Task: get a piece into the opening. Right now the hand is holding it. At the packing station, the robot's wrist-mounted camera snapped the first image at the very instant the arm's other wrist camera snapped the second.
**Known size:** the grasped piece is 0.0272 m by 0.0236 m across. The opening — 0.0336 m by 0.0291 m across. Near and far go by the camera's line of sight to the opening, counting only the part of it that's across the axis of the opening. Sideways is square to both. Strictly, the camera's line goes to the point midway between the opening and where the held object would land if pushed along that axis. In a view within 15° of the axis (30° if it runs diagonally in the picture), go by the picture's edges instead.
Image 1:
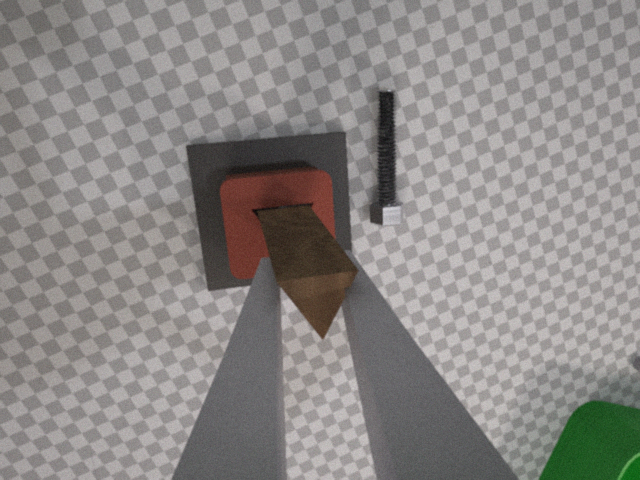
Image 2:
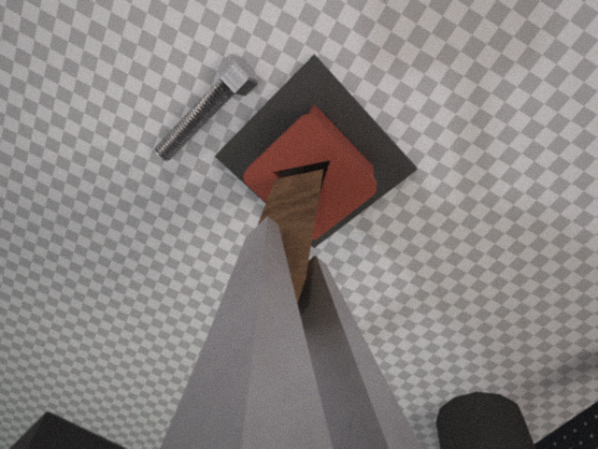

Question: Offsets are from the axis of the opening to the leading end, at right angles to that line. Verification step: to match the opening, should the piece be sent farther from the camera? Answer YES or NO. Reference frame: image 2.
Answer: NO
